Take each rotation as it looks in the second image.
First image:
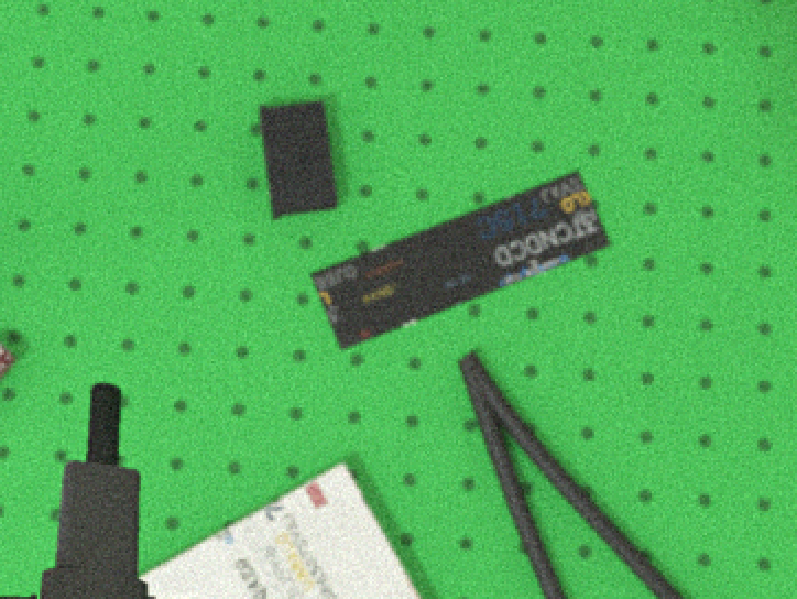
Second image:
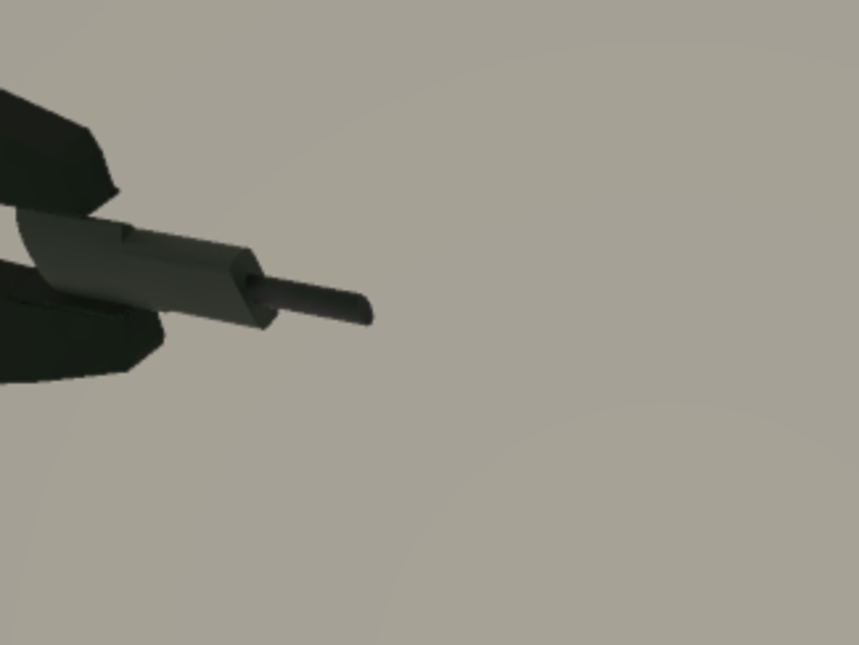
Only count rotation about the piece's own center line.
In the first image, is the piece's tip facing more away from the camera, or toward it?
Away
